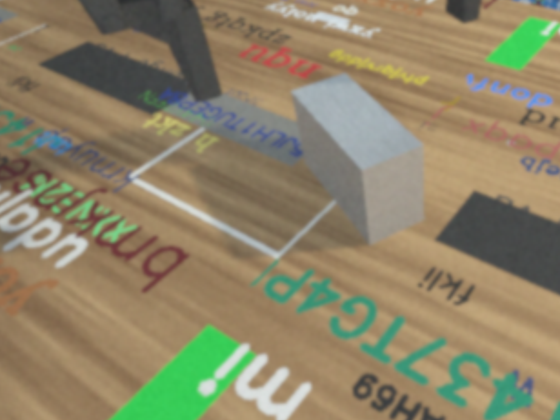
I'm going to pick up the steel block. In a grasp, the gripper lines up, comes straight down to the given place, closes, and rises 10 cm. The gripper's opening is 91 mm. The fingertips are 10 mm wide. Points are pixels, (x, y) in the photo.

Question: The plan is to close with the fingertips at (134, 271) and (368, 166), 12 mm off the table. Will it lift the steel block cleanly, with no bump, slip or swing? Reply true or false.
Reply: false
